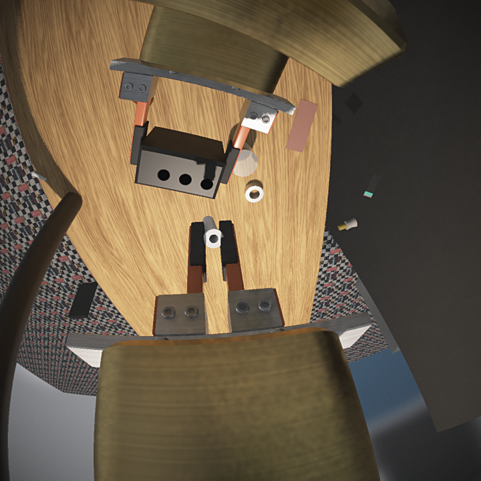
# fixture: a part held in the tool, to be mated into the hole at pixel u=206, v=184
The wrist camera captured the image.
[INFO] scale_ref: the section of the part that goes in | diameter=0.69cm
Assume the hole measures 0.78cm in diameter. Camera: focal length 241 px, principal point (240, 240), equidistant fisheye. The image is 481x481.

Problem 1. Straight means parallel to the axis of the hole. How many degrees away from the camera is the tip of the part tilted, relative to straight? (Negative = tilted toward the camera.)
21°
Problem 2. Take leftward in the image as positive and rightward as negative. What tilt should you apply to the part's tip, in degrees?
-4°
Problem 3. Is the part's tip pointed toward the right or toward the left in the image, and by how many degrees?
Toward the left, 4°
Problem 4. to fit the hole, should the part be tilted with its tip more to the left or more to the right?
right
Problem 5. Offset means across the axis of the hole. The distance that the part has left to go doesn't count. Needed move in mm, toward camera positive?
11.8 mm
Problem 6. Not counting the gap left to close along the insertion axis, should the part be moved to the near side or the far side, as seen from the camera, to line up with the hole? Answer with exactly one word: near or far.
near
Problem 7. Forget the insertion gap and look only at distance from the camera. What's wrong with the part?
Too far from the camera.
